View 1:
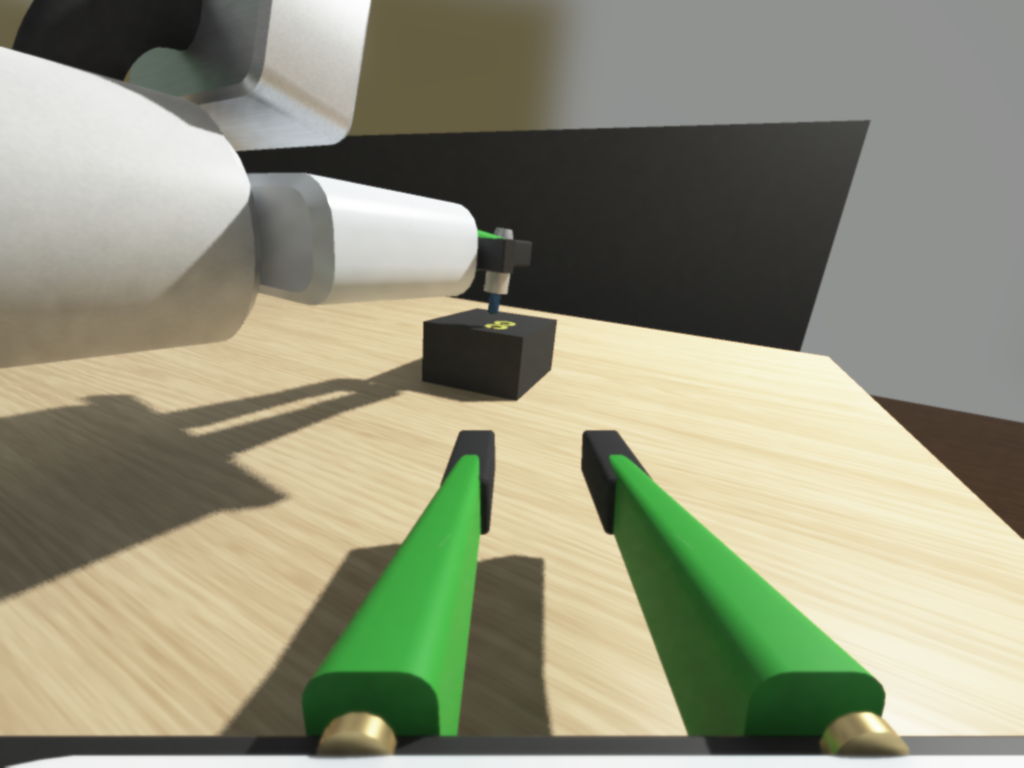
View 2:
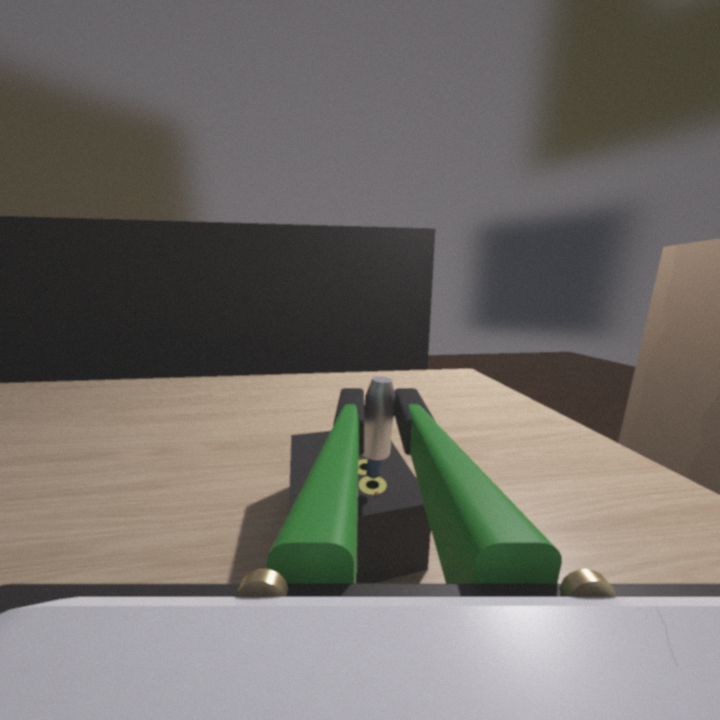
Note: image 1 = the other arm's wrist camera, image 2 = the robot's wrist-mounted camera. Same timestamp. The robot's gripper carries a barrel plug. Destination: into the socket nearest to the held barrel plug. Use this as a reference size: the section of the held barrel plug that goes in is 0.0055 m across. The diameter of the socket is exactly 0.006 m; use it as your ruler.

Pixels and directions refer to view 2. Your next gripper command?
Tilt the barrel plug's top 4.4° left, pivoting on its lower end. Shift the barrel plug 0.39 cm farther from the camera. Then slide it straight in.
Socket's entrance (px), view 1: [496, 326]
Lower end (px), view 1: [492, 313]
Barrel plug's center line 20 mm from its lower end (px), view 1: [498, 273]
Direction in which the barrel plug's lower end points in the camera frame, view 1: [-0.15, 0.93, 0.35]
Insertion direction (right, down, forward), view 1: [-0.09, 0.95, 0.31]
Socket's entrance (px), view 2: [372, 484]
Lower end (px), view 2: [372, 475]
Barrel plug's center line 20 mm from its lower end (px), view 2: [377, 430]
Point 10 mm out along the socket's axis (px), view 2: [372, 463]
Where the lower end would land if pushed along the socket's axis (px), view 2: [372, 491]
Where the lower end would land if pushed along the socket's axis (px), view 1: [491, 327]
